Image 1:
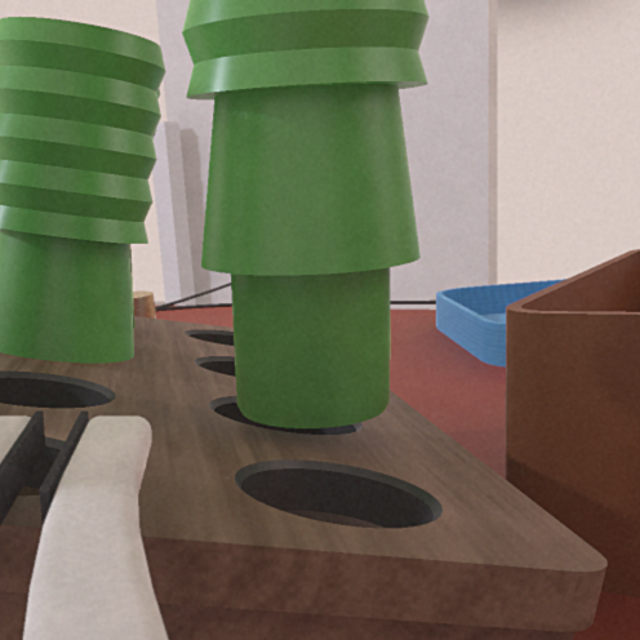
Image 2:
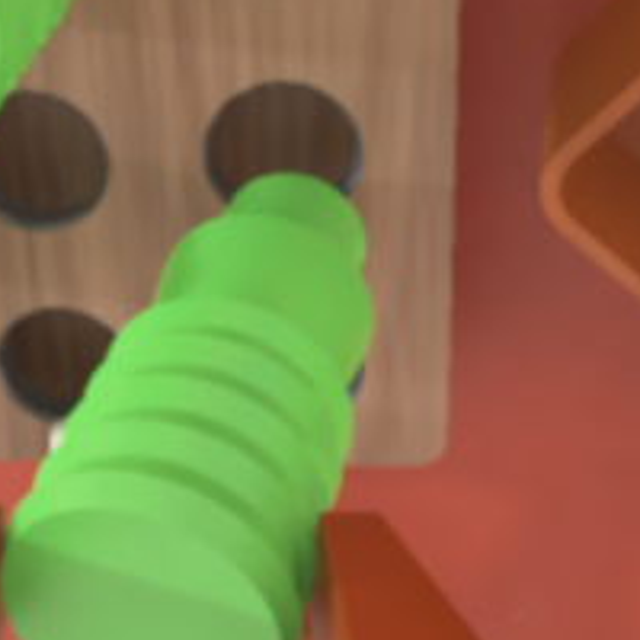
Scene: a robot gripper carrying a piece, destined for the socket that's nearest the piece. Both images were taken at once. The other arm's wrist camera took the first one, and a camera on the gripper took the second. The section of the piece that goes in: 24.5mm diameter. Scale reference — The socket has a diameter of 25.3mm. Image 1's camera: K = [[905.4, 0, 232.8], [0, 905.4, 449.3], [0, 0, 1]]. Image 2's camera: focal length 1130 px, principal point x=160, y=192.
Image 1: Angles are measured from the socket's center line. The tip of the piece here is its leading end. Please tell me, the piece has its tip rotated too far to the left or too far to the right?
Too far to the right.

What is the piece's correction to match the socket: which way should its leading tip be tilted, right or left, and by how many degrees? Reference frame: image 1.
Left, 9.7 degrees

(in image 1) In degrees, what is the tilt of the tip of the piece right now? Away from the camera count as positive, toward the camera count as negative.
+4.5°

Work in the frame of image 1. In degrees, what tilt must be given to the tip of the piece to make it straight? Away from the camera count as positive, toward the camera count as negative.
-4.5°

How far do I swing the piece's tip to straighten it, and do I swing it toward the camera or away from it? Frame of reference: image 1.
4.5°, toward the camera

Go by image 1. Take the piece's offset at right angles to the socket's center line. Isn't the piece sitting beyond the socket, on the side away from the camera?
No

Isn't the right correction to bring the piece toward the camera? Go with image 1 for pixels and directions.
No

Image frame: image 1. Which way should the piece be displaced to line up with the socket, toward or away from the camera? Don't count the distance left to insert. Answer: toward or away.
away

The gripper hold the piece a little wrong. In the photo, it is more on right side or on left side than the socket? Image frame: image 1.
Right side

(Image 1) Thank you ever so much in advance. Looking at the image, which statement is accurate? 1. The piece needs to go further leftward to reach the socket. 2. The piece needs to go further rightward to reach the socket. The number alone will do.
1
